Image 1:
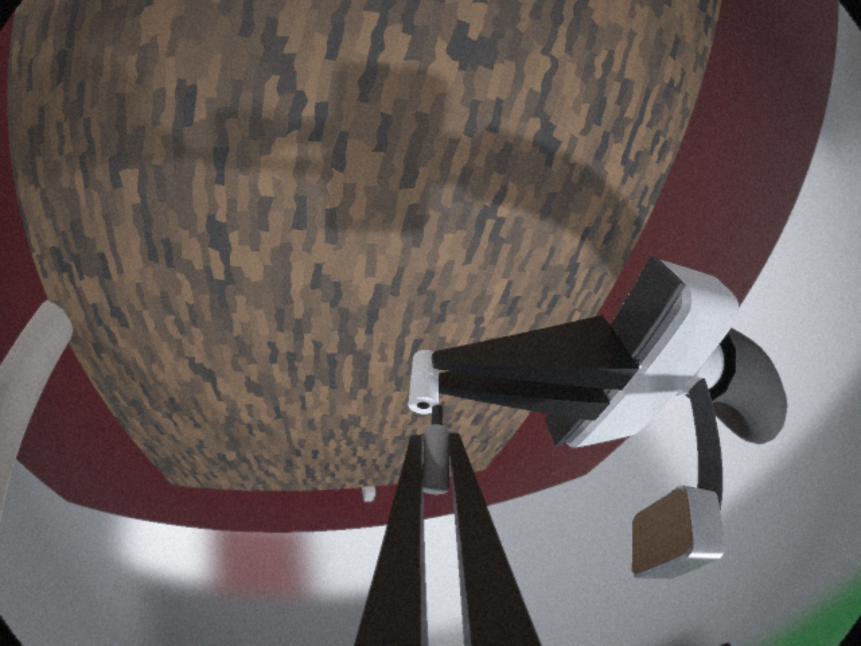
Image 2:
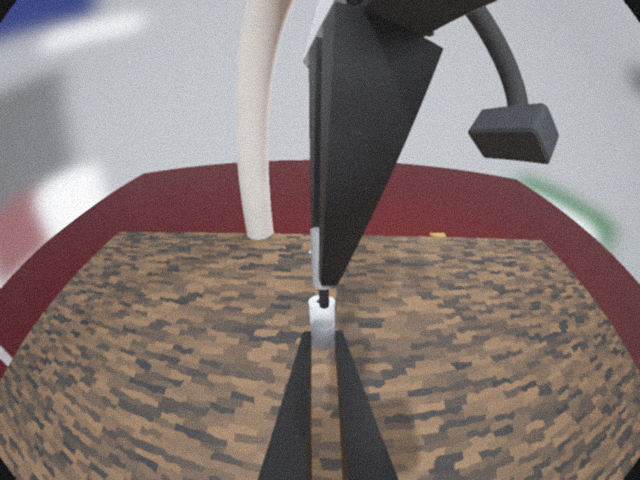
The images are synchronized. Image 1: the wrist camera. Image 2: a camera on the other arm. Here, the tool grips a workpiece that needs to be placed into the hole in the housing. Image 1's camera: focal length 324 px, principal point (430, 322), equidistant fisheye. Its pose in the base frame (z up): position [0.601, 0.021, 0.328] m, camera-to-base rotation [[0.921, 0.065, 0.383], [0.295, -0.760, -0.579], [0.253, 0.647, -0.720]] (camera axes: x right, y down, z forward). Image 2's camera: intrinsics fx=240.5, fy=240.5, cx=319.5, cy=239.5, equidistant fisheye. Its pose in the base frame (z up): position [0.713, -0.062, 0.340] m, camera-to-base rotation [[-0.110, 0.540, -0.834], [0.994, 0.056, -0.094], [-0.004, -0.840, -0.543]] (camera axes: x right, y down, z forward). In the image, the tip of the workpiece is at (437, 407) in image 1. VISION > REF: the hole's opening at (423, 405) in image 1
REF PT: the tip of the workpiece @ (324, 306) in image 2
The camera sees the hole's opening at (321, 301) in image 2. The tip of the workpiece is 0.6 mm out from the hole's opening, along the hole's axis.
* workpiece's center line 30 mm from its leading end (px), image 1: (435, 484)
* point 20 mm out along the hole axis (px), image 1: (420, 454)
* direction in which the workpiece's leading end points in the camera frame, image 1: [0.04, -0.64, 0.76]
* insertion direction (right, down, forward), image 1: [0.04, -0.64, 0.76]
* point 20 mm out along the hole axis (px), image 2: (320, 257)
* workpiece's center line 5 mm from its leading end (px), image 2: (323, 295)
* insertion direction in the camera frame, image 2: [0.03, 0.96, 0.28]
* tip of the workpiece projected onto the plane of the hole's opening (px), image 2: (324, 307)
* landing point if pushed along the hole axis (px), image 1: (437, 406)
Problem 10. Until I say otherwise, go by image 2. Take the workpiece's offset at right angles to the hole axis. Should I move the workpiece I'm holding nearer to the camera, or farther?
I should move it farther.
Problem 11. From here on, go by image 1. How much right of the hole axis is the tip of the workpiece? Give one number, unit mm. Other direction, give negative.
5.2
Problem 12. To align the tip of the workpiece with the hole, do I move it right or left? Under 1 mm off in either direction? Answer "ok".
left
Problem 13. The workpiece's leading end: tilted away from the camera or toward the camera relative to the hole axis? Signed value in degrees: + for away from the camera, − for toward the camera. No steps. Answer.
0
